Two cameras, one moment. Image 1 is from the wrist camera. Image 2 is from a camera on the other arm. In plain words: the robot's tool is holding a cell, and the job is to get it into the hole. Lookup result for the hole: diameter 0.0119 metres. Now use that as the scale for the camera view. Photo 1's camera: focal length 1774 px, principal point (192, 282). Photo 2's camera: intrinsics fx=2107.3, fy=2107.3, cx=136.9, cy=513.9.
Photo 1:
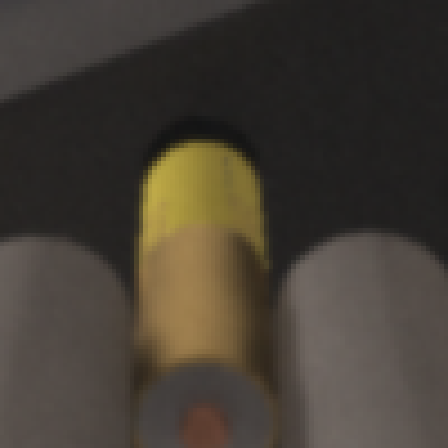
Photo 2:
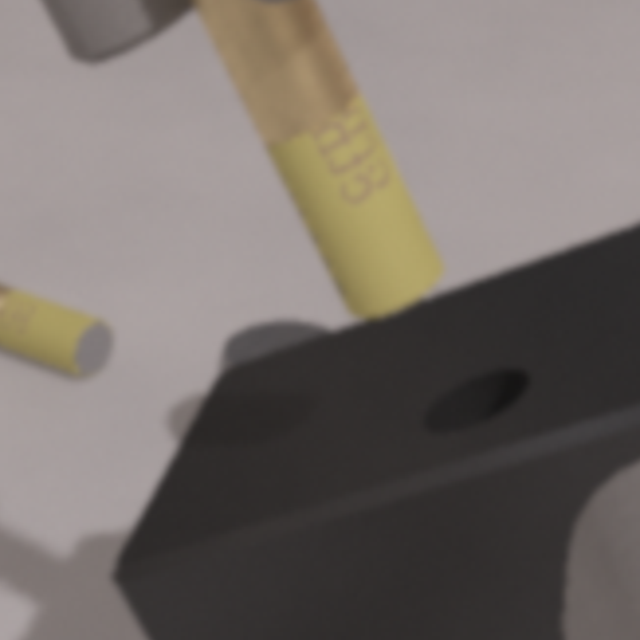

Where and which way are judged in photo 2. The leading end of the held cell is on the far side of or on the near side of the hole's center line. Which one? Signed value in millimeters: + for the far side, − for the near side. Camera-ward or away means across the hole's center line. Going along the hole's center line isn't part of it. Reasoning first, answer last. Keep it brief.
Photo 2: tip at (397, 292), hole at (476, 400)
Photo 1: tip at (202, 195), hole at (201, 172)
Let g be the gap along the axis, d the offset away from photo 2's camera, and s the offset to the right in photo 2
s ≈ -2.3 mm
In photo 2 it looks 13.0 mm out along the axis: 0.92 g + 0.38 d = 13.0
In photo 1 it looks 0.1 mm across the axis (right is positive): 0.66 d - 0.75 s = 0.1
Solving: g = 15.1 mm, d = -2.5 mm
Answer: -2.5

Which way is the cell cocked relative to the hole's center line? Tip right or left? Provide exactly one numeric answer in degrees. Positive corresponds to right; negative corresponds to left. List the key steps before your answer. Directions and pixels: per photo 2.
Tip at (397, 292)
30 mm back along its center line: (263, 21)
If it were straight, that would be at (264, 21)
The difference has a component of 0.3 px left
At about 10.79 px/mm, that's 0.3 / 10.79 = 0.0 mm
Its rear end leans asin(0.0 / 30) = 0° that way
Answer: 0

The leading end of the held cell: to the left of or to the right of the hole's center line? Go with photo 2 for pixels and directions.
Left
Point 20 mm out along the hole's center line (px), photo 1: (202, 250)
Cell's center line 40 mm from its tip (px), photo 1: (204, 397)
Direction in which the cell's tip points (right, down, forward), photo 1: [0.00, -0.41, 0.91]
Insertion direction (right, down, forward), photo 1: [0.00, -0.41, 0.91]
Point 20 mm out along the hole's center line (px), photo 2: (394, 232)
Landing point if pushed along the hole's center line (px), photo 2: (459, 419)
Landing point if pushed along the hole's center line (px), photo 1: (201, 140)
